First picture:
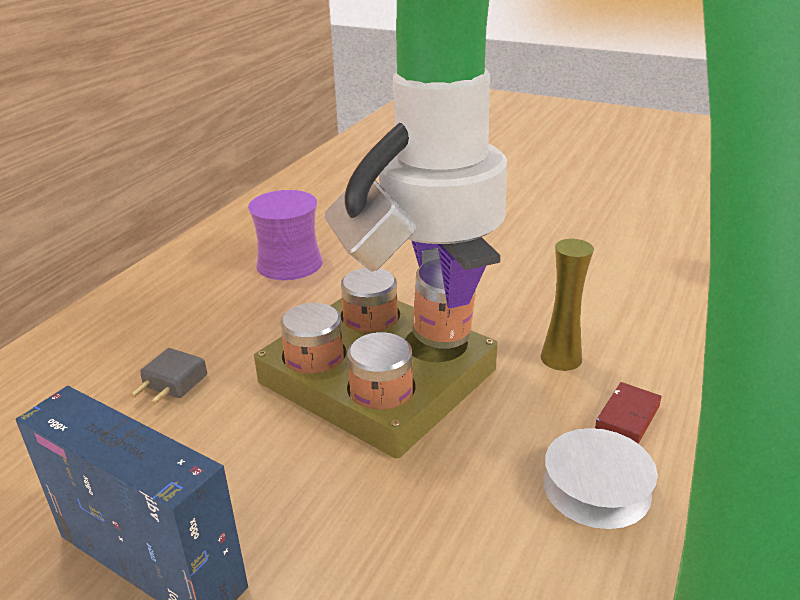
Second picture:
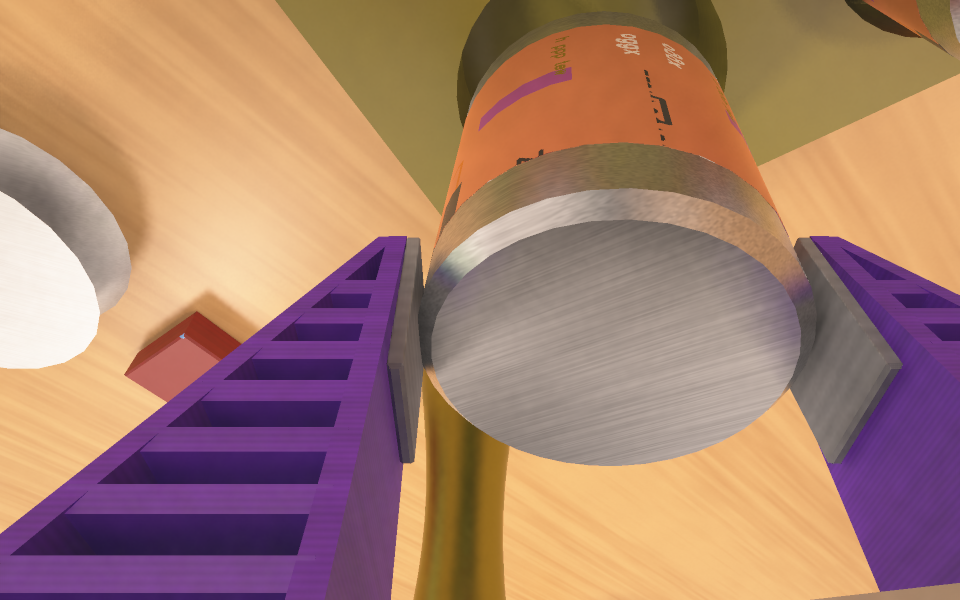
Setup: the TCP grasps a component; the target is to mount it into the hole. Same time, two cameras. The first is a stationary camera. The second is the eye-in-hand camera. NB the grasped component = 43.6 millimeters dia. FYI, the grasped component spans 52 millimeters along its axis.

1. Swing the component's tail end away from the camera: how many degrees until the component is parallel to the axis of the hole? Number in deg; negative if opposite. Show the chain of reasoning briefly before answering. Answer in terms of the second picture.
If it were straight, the component would be seen about 27° from end-on
It's seen about 28° from end-on
Its tail end leans 28 - 27 = 1° farther from the camera, so its leading end points closer to the camera
Final answer: -1
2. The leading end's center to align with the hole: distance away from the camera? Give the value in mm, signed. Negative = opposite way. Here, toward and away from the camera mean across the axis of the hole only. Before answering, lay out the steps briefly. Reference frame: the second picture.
The second picture: leading end at (590, 139), hole at (589, 94)
The first picture: leading end at (441, 332), hole at (435, 343)
Let g be the gap along the axis, d the offset away from the second picture's camera, and s the offset to the right in the second picture
s ≈ -1.7 mm
In the second picture it looks 7.2 mm out along the axis: 0.4 g + 0.92 d + 0.02 s = 7.2
In the first picture it looks 8.3 mm out along the axis: 0.81 g + 0.39 d + 0.43 s = 8.3
Solving: g = 9.3 mm, d = 3.8 mm
Final answer: -3.8
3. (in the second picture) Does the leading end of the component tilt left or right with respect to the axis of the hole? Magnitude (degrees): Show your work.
Leading end at (590, 139)
50 mm back along its center line: (606, 351)
If it were straight, that would be at (640, 341)
The difference has a component of 35.7 px left
At about 9.05 px/mm, that's 35.7 / 9.05 = 3.9 mm
Its tail end leans asin(3.9 / 50) = 4° that way, so its leading end points right
Final answer: Right, 4°
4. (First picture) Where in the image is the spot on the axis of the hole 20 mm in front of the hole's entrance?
(436, 321)
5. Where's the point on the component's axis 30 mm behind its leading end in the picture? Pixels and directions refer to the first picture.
(444, 299)
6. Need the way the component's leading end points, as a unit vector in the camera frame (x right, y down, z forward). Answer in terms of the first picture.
[-0.04, 0.81, 0.58]
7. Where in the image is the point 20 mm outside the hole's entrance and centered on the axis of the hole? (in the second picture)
(603, 145)
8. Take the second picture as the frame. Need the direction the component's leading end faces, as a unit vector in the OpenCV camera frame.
[0.10, -0.67, 0.73]
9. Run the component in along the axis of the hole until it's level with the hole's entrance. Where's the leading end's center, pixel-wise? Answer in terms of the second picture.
(585, 117)
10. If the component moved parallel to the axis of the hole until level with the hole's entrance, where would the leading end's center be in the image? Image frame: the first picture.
(441, 342)
